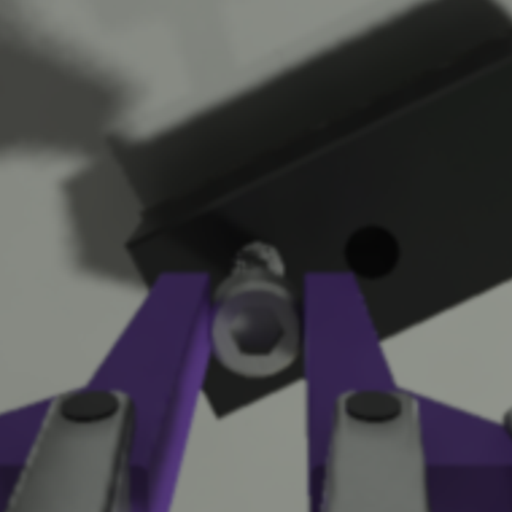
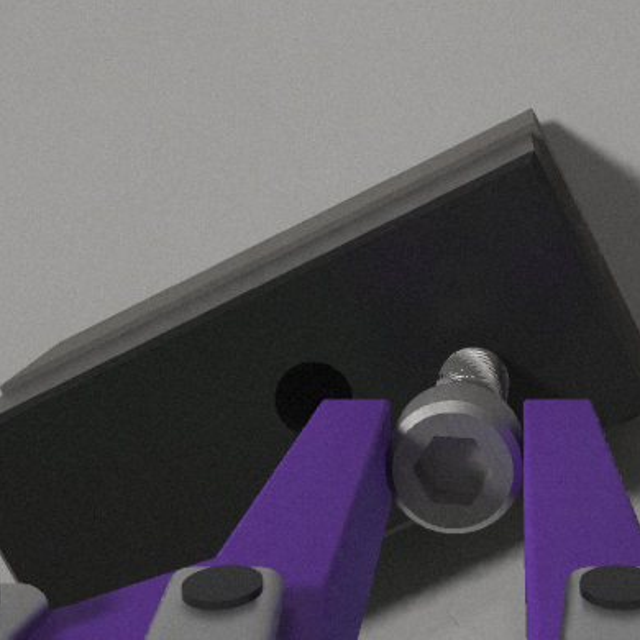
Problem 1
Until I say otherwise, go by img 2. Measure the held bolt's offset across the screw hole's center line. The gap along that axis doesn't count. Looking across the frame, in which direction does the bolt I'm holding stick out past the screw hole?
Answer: To the right.
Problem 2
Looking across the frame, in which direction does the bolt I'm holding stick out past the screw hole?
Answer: To the right.
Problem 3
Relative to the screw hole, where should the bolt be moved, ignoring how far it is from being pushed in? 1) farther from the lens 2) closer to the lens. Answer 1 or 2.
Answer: 1
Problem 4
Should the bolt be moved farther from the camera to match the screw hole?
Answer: Yes
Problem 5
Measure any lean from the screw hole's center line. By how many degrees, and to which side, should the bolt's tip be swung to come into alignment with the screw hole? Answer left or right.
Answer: 2 degrees, left
